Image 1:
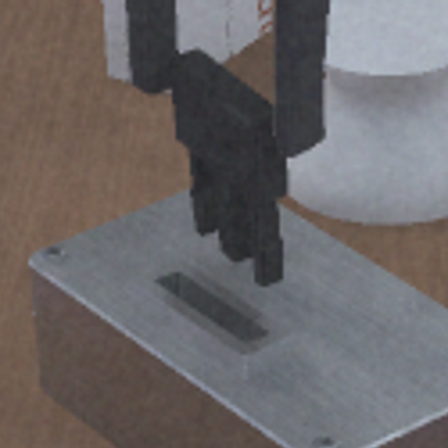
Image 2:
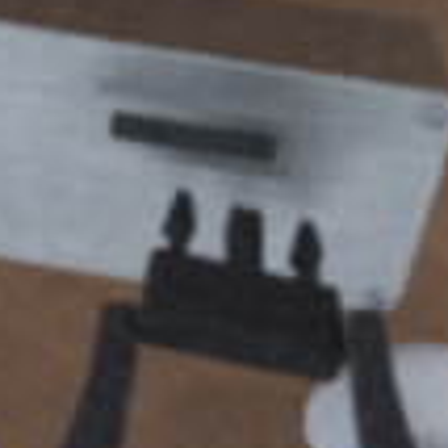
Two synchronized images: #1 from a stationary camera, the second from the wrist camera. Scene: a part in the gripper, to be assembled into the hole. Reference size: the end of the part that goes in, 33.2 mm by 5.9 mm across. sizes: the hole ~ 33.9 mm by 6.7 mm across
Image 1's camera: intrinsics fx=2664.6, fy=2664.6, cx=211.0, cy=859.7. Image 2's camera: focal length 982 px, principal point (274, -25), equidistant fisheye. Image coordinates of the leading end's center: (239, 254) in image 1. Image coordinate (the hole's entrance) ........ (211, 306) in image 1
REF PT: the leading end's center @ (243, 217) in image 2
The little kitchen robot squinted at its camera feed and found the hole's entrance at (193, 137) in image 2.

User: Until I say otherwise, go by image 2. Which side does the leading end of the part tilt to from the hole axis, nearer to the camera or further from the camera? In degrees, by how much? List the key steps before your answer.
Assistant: If it were straight, the part would be seen about 37° from end-on
It's seen about 35° from end-on
Its rear end leans 37 - 35 = 2° nearer to the camera, so its leading end points further from the camera
So: 2° further

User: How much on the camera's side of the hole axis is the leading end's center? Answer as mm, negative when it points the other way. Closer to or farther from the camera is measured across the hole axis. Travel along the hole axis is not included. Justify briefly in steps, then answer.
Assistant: Image 2: leading end at (243, 217), hole at (193, 137)
Image 1: leading end at (239, 254), hole at (211, 306)
Let g be the gap along the axis, d the offset away from image 2's camera, and s the offset to the right in image 2
s ≈ 11.2 mm
In image 2 it looks 15.4 mm out along the axis: 0.54 g + 0.84 d - 0.04 s = 15.4
In image 1 it looks 11.1 mm out along the axis: 0.85 g + 0.34 d + 0.39 s = 11.1
Solving: g = 0.5 mm, d = 18.5 mm
So: -18.5

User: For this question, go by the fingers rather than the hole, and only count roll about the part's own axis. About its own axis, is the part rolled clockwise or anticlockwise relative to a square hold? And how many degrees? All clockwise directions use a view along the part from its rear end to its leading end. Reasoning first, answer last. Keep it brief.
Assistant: Across its leading end, its midline runs from (174, 199) to (311, 233)
Square in the fingers, that would run from (171, 215) to (314, 218)
So it's rolled about 15° clockwise
So: 15° clockwise

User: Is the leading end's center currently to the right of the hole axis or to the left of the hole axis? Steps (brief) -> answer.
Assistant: Leading end at (243, 217), hole at (193, 137)
Gap along the axis ≈ 0.3 mm
Pushed straight in, it lands at (243, 216)
Its miss has a component of 54.9 px to the right
Scale that way ≈ 4.91 px/mm
Offset = 54.9 / 4.91 = 11.2 mm
So: right

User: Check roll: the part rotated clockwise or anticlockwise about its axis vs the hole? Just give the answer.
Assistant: clockwise

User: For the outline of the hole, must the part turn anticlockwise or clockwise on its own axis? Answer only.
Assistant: anticlockwise
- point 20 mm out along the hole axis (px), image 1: (207, 225)
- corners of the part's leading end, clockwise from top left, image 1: (194, 230), (217, 222), (284, 279), (261, 288)
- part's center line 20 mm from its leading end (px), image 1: (232, 175)
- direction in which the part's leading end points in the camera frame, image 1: [0.08, 0.71, 0.70]
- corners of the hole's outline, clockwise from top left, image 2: (111, 109), (280, 136), (274, 164), (107, 137)
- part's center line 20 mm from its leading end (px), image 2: (243, 275)
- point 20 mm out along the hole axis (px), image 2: (186, 196)
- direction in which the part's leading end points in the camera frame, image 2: [-0.03, -0.35, 0.94]
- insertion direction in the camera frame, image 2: [-0.01, -0.39, 0.92]
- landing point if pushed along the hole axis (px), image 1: (239, 255)
